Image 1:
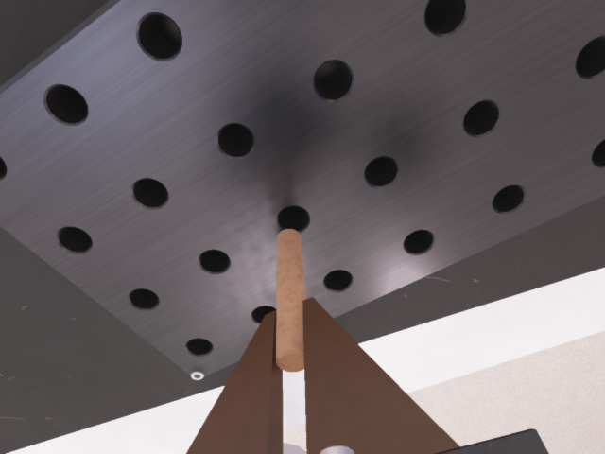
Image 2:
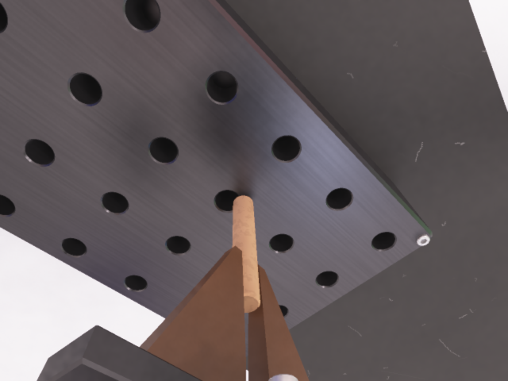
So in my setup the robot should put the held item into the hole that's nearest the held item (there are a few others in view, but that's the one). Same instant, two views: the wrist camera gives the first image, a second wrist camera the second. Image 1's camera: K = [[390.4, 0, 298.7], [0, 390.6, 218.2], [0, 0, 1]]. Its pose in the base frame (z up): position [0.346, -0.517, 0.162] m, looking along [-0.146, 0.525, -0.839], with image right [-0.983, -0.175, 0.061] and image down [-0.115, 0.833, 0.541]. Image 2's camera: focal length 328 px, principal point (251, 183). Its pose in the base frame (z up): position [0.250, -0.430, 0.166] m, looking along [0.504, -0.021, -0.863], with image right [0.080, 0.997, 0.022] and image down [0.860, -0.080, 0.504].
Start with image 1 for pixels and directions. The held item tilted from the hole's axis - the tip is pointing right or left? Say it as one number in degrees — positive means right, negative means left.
+1
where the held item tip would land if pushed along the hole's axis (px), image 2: (243, 201)
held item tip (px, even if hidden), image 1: (288, 237)
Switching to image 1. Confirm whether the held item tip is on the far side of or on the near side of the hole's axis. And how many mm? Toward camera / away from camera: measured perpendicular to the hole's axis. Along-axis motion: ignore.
far side, 6.4 mm
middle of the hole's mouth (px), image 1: (293, 220)
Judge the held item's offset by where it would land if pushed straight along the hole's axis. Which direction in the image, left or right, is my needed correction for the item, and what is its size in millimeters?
Right, 2.0 mm
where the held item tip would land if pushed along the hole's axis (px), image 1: (288, 235)
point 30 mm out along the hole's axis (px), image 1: (298, 276)
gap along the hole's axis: 1.5 mm
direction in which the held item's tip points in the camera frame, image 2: [-0.04, -0.52, 0.86]
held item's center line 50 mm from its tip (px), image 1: (293, 354)
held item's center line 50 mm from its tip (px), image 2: (245, 297)
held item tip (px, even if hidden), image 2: (243, 203)
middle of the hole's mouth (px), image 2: (227, 201)
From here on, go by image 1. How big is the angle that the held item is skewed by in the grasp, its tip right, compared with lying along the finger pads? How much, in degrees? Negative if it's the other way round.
-1
